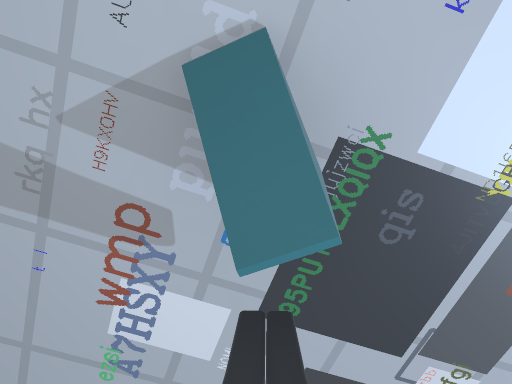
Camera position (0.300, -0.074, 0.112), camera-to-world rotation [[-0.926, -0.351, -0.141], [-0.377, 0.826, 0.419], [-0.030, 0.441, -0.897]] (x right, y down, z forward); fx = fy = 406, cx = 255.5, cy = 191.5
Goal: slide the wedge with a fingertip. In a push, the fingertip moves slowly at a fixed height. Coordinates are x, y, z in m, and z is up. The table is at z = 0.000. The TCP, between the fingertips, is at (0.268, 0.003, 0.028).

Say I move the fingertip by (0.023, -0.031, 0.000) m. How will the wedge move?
It slides, and turns clockwise by about 25° (seen from above).

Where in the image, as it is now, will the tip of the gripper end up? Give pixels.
(226, 208)

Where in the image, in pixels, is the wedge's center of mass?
(263, 156)
